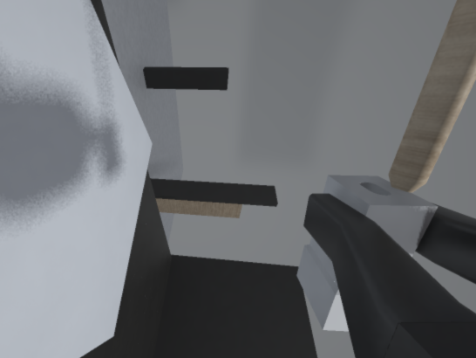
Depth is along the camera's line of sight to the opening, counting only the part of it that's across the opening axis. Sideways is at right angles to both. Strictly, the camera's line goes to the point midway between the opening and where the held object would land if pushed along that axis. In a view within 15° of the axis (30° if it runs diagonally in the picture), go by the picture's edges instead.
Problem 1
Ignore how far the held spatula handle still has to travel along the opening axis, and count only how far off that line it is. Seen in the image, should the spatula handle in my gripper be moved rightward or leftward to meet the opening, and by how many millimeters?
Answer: Leftward, 7.0 mm
